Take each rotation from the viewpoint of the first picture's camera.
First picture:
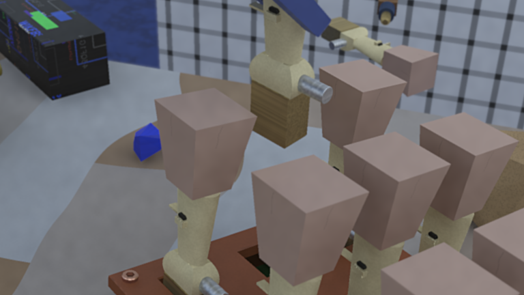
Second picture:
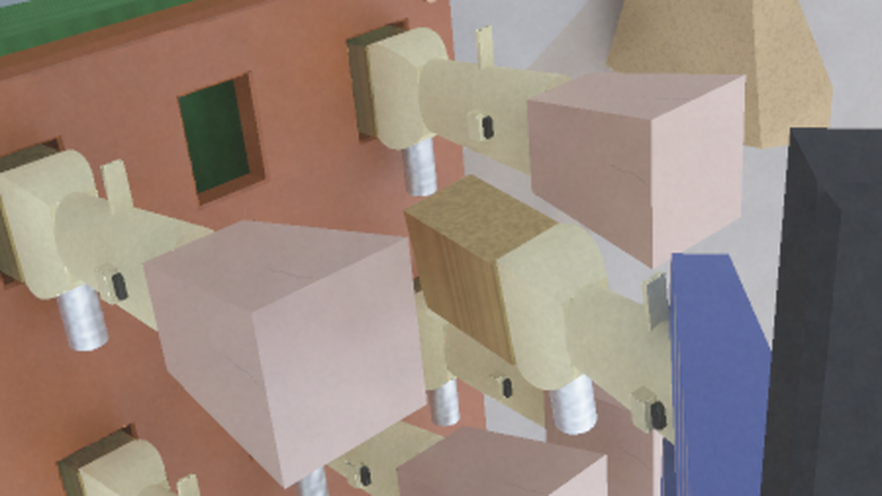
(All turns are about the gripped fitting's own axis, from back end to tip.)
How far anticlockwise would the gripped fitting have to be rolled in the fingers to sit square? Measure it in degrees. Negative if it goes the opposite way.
-16
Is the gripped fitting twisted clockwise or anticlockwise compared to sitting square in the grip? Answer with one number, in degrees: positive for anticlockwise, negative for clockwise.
16
